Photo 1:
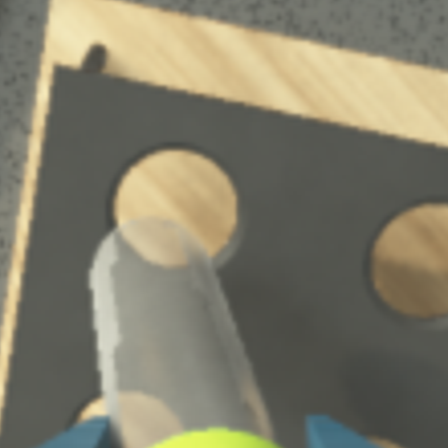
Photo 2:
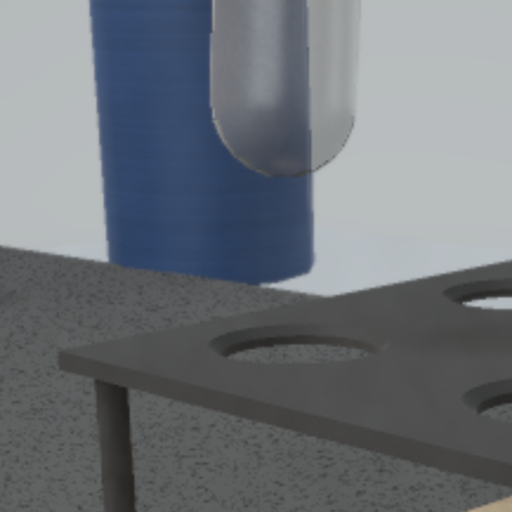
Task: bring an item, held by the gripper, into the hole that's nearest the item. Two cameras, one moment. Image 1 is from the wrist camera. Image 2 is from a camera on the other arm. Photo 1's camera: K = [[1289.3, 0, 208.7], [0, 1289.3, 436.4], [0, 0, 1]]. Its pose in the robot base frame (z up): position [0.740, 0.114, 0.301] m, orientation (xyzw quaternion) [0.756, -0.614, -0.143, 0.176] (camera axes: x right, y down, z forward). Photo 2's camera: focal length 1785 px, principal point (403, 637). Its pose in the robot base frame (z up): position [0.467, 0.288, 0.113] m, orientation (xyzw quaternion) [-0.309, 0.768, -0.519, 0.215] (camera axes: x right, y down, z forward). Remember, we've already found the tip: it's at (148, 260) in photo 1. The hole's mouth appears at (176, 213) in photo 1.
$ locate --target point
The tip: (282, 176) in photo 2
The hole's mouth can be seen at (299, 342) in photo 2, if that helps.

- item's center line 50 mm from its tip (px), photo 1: (173, 366)
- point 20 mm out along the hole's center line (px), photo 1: (173, 244)
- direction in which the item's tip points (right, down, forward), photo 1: [-0.11, -0.43, 0.89]
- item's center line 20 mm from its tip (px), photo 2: (286, 31)
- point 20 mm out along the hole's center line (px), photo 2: (295, 209)
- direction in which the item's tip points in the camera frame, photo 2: [-0.05, 0.96, 0.27]
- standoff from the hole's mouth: 25.4 mm
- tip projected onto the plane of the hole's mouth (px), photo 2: (288, 349)
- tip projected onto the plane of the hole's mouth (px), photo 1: (153, 219)

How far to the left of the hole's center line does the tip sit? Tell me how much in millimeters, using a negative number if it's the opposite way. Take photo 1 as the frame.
+4.3

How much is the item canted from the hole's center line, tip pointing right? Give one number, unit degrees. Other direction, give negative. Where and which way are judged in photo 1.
-6

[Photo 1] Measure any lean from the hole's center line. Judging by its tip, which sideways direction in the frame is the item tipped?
Left

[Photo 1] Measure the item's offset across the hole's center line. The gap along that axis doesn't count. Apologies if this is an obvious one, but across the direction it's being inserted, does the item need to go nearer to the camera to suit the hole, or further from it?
nearer

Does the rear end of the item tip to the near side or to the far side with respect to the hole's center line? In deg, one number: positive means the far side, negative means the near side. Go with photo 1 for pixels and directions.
-1

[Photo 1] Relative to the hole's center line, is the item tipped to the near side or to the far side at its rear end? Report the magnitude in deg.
near side, 1 degree
